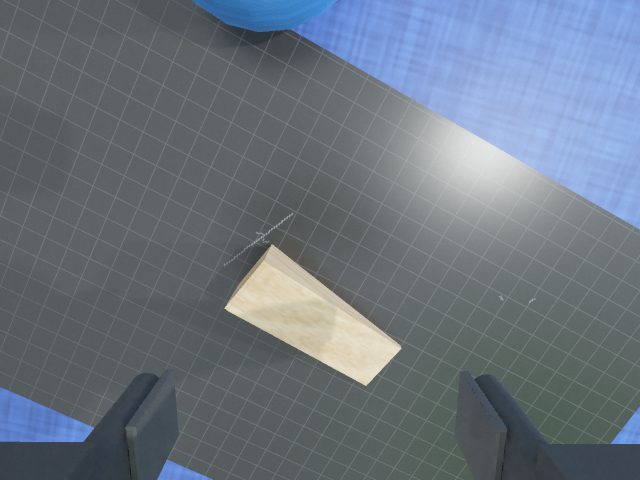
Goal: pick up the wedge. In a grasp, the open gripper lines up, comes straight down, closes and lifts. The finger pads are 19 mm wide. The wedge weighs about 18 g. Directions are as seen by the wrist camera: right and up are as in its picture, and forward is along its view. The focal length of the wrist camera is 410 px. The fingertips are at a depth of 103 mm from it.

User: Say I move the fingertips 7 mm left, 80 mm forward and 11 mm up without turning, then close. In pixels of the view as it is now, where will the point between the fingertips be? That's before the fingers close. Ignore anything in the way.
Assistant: [302, 306]

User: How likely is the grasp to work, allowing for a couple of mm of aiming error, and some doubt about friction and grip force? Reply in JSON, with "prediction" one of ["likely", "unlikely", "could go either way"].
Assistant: {"prediction": "likely"}
